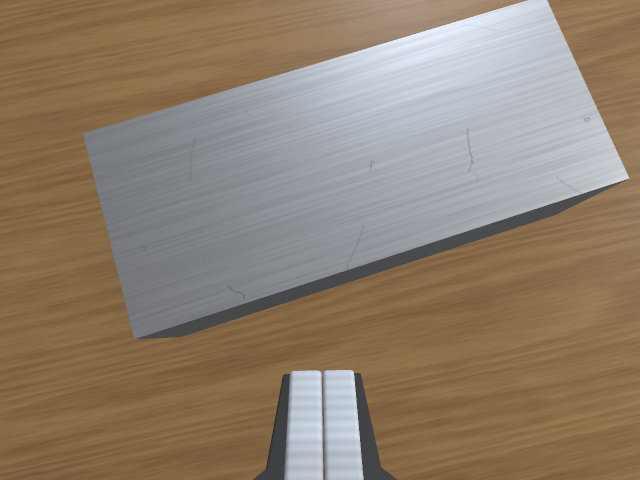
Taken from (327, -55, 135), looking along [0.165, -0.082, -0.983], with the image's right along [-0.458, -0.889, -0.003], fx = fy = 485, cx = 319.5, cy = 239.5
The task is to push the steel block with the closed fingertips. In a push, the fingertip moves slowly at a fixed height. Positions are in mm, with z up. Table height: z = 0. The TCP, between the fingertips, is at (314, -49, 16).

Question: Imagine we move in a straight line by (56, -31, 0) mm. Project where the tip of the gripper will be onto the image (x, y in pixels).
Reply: (329, 138)

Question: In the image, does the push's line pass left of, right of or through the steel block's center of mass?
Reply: Left of it

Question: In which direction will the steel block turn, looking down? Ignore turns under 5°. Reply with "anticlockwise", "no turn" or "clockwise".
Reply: clockwise
